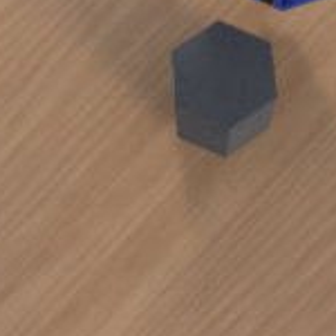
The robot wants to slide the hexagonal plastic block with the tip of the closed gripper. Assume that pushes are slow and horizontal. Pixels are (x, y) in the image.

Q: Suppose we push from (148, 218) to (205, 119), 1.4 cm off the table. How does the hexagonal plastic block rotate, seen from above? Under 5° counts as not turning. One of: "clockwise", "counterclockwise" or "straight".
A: straight
